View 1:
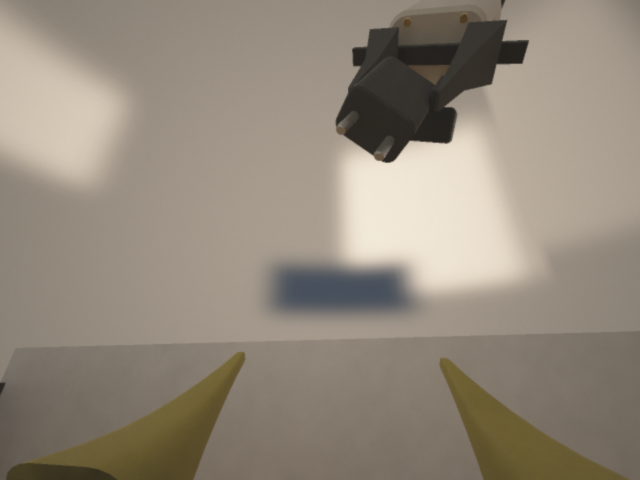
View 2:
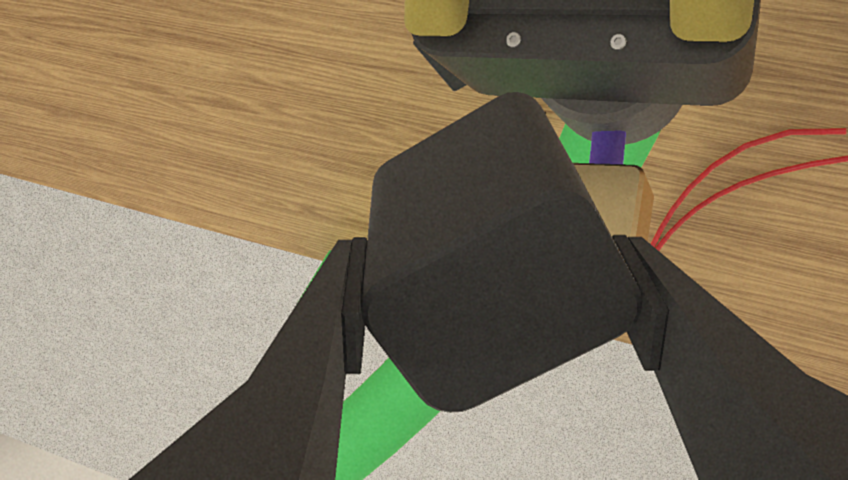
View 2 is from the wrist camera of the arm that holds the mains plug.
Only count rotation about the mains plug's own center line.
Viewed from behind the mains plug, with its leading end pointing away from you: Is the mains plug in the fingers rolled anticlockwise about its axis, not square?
Yes
